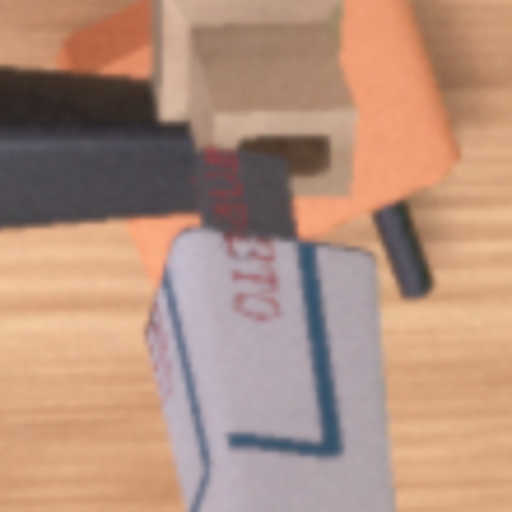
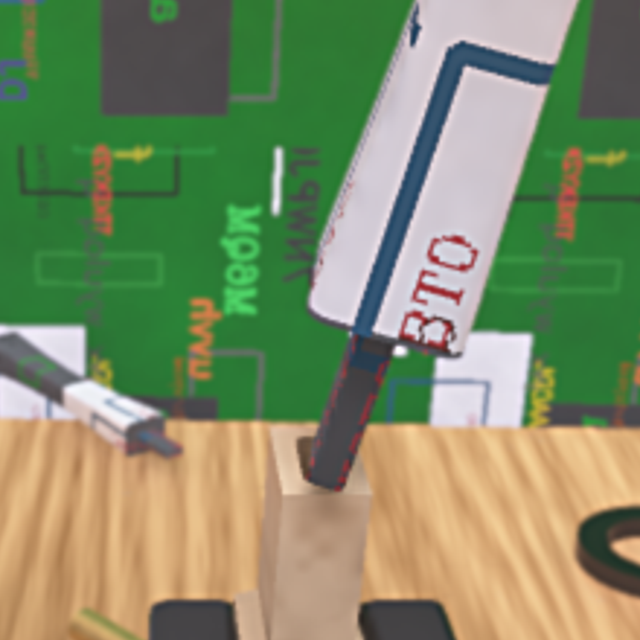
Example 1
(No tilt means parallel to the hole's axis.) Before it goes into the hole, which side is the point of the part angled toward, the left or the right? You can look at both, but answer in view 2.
It's angled toward the left.
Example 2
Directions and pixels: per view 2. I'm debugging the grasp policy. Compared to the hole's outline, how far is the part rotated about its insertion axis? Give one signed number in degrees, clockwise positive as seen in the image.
11°
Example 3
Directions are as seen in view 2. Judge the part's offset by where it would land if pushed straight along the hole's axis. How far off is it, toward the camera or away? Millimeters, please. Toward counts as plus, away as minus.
+2.8 mm
